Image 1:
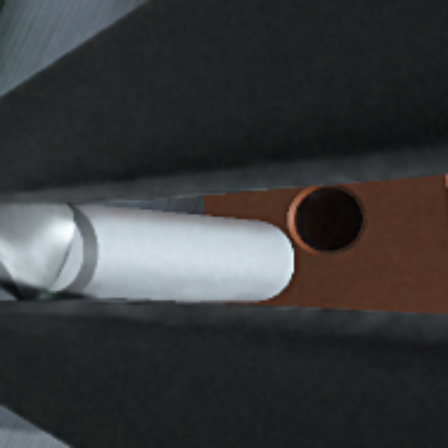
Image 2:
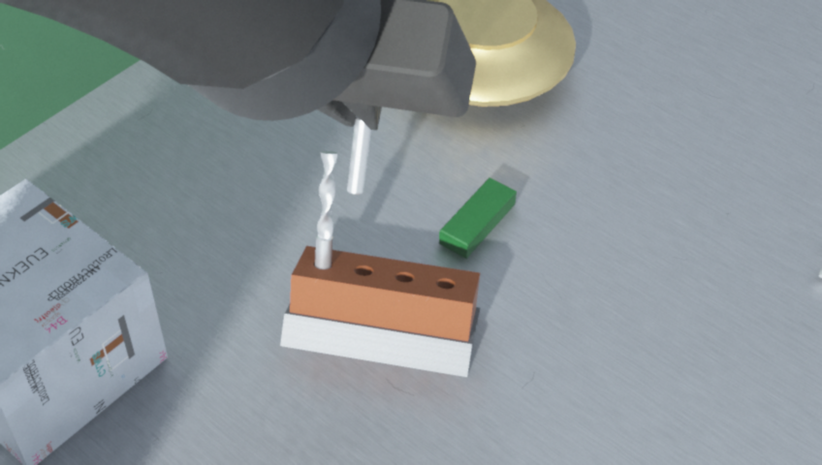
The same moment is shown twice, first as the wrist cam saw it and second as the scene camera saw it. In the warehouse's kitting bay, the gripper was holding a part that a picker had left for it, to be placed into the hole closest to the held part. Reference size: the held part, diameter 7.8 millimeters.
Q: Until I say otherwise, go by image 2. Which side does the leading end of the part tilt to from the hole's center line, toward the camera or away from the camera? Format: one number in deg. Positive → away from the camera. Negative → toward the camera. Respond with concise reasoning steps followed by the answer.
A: If it were straight, the part would be seen about 63° from end-on
It's seen about 74° from end-on
Its tail end leans 74 - 63 = 11° away from the camera, so its leading end points toward the camera
Answer: -11
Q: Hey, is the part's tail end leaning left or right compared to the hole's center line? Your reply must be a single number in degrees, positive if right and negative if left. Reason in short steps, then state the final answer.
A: Leading end at (355, 192)
30 mm back along its center line: (362, 129)
If it were straight, that would be at (358, 133)
The difference has a component of 3.3 px right
At about 2.21 px/mm, that's 3.3 / 2.21 = 1.5 mm
Its tail end leans asin(1.5 / 30) = 3° that way, so its leading end points left
Answer: 3
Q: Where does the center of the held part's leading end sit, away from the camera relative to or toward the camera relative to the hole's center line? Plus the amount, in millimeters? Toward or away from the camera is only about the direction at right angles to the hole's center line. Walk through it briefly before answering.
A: Leading end at (355, 192), hole at (363, 270)
Gap along the axis ≈ 41.5 mm
Pushed straight in, it lands at (350, 269)
Its miss has a component of 0.5 px away from the camera
Scale that way ≈ 1.07 px/mm
Offset = 0.5 / 1.07 = 0.5 mm
Answer: Away, 0.5 mm
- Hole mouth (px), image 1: (326, 219)
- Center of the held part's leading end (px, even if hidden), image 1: (258, 261)
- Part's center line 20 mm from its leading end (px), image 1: (153, 256)
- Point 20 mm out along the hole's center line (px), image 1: (292, 209)
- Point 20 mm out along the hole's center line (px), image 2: (366, 234)
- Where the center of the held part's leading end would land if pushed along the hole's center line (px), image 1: (337, 269)
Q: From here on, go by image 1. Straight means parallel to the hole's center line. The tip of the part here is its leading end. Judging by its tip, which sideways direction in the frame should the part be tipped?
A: Left
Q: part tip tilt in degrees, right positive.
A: 12
